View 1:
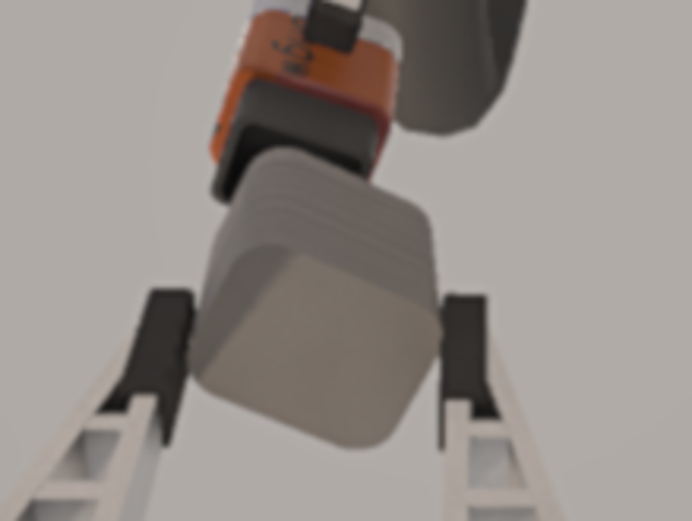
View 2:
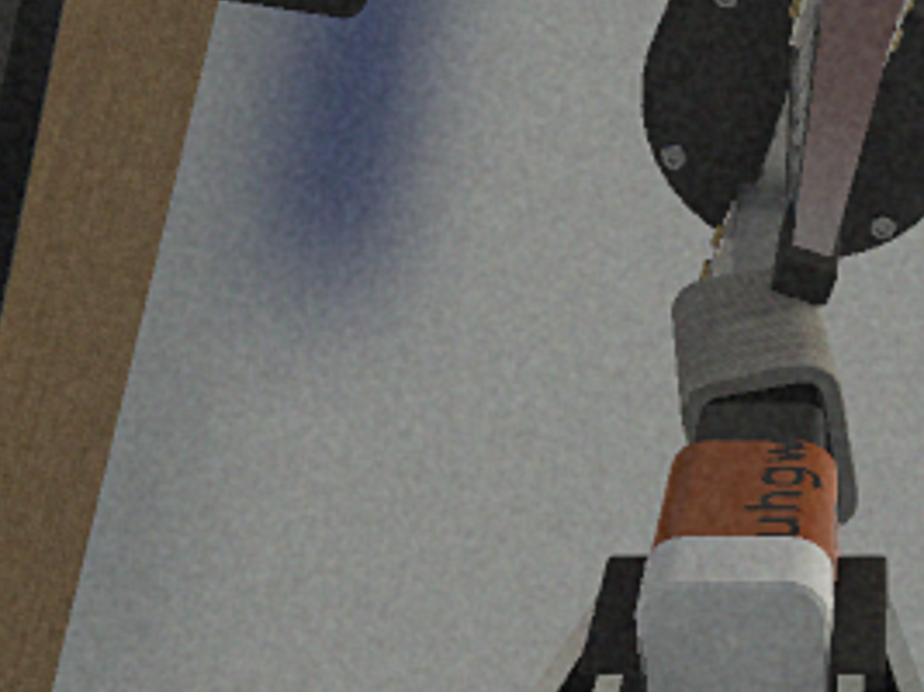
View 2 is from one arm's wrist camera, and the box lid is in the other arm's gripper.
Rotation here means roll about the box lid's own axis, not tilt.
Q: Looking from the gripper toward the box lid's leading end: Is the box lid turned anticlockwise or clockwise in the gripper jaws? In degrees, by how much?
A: 27° clockwise
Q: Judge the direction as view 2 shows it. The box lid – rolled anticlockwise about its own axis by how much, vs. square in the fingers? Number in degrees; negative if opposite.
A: 27
